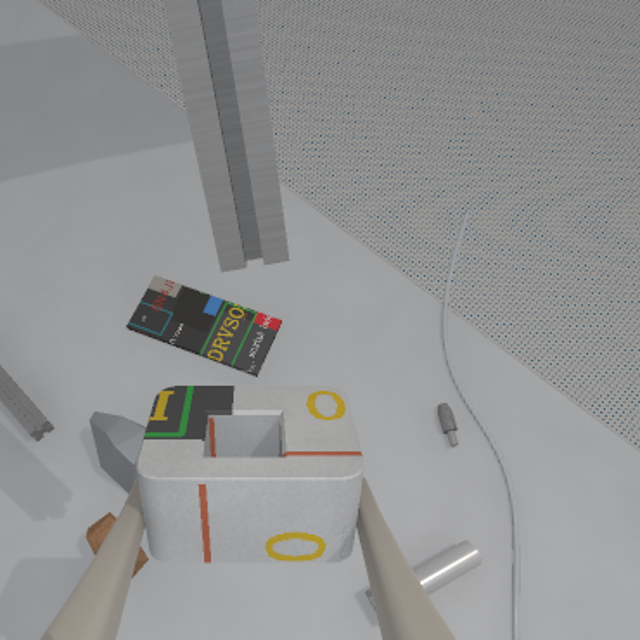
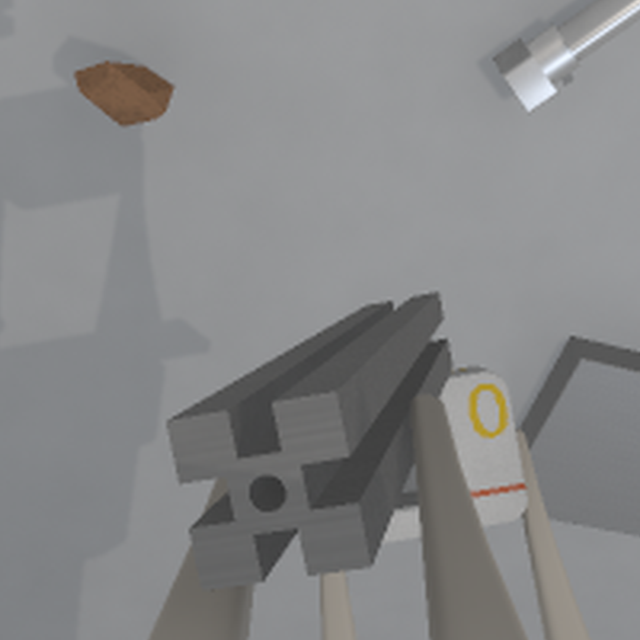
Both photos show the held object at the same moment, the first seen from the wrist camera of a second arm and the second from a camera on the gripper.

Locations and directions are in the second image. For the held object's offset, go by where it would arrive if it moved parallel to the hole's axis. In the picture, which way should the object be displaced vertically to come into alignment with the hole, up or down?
Down
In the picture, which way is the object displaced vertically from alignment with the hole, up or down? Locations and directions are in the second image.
Up
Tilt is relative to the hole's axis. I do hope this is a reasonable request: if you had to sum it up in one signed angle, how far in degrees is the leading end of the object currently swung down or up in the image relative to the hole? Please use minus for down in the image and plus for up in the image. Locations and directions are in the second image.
+5.1°
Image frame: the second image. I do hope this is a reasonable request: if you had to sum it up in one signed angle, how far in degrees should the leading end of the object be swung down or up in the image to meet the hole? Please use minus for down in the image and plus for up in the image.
-5.1°
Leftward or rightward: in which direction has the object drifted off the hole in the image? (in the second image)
Leftward
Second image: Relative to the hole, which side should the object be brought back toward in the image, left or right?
Right
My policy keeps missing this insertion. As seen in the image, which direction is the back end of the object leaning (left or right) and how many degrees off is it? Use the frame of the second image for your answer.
Left, 8.6 degrees
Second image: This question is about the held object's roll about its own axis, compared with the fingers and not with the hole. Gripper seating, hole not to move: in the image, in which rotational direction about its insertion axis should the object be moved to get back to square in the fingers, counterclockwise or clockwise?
Clockwise
